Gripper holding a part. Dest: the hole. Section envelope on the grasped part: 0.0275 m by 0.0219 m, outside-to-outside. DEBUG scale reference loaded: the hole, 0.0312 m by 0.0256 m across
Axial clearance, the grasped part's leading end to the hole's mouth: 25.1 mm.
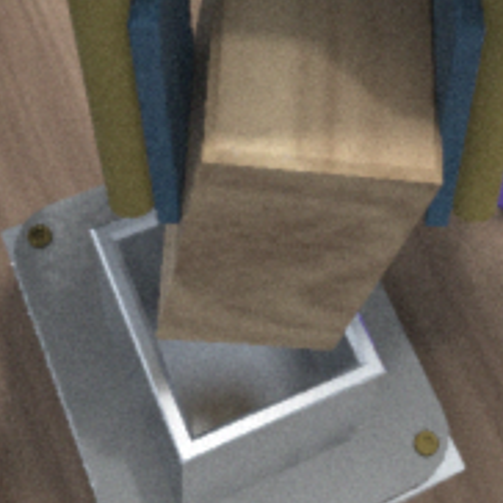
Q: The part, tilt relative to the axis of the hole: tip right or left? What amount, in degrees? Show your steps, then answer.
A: Tip at x=249, y=242
50 mm back along its center line: x=322, y=51
If it were straight, that would be at x=275, y=56
The difference has a component of 46.8 px right
At about 10.45 px/mm, that's 46.8 / 10.45 = 4.5 mm
Its tail end leans asin(4.5 / 50) = 5° that way, so its tip points left
So: Left, 5 degrees

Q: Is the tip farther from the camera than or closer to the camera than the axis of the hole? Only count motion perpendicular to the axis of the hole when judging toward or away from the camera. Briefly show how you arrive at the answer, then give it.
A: Tip at x=249, y=242, hole at x=236, y=298
Gap along the axis ≈ 25.1 mm
Pushed straight in, it lands at x=241, y=303
Its miss has a component of 4.4 px closer to the camera
Scale that way ≈ 6.63 px/mm
Offset = 4.4 / 6.63 = 0.7 mm
So: Closer

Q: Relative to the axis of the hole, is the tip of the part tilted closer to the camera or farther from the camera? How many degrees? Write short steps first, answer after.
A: If it were straight, the part would be seen about 21° from end-on
It's seen about 23° from end-on
Its tail end leans 23 - 21 = 2° farther from the camera, so its tip points closer to the camera
So: Closer, 2 degrees

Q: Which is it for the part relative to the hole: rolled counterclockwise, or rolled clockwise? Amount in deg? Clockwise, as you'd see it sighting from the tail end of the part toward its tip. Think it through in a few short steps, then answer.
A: Across its tip, its midline runs from x=171, y=236 to x=325, y=248
Matched to the hole, that would run from x=177, y=269 to x=318, y=217
So it's rolled about 26° clockwise
So: Clockwise, 26 degrees
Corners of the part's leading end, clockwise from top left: x=179, y=146, x=326, y=160, x=324, y=344, x=163, y=334
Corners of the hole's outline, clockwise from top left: x=116, y=238, x=274, y=177, x=360, y=360, x=194, y=434
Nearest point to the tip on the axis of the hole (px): x=244, y=237
